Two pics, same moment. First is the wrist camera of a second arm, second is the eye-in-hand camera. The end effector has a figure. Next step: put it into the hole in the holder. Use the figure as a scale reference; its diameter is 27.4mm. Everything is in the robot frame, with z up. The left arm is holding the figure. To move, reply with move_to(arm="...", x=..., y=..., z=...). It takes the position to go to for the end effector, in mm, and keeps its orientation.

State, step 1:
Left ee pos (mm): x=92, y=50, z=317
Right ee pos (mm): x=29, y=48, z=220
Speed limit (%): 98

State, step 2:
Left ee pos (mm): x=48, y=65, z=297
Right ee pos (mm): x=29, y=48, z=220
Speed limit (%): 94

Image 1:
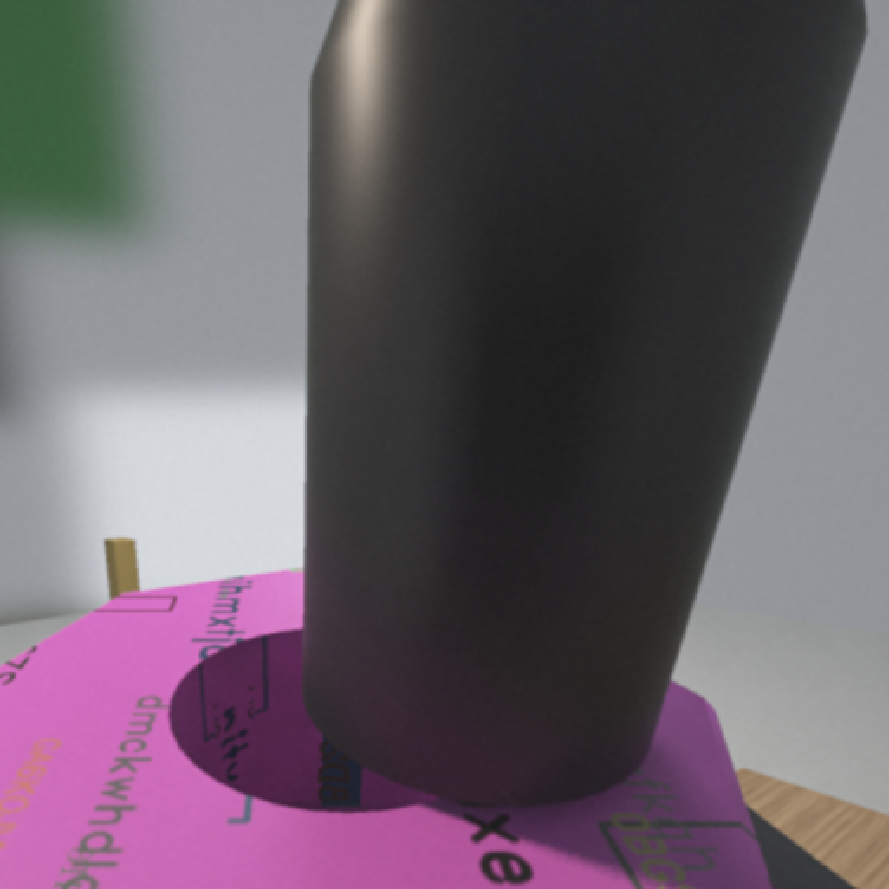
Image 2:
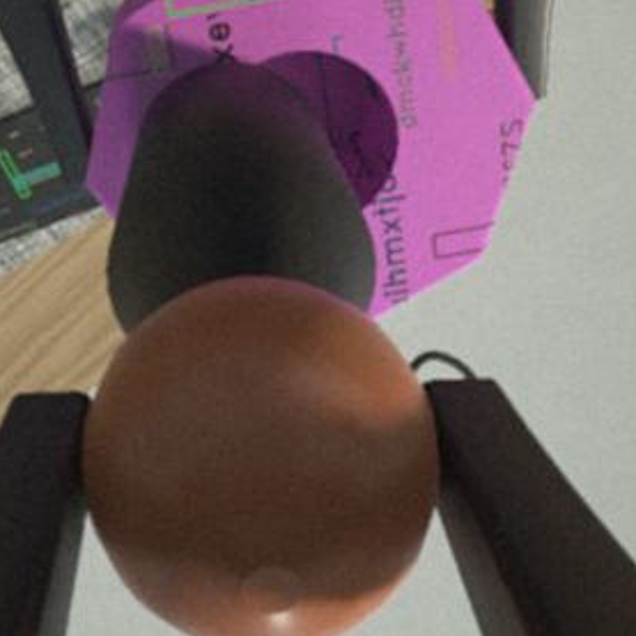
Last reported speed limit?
94%
